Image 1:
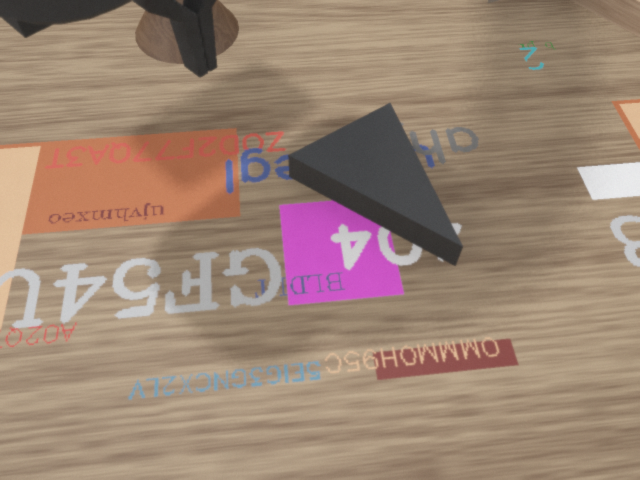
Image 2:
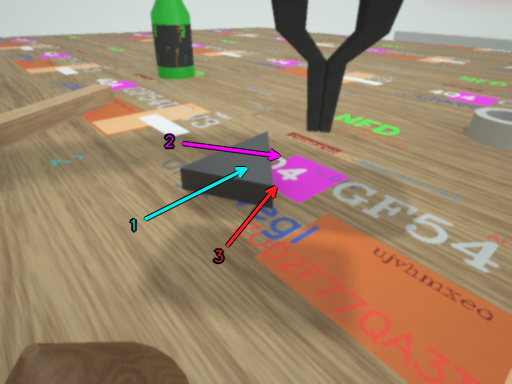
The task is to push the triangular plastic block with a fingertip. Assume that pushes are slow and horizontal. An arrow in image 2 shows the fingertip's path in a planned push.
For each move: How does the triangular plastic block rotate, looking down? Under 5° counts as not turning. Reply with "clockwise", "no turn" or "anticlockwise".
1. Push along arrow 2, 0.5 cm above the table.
clockwise
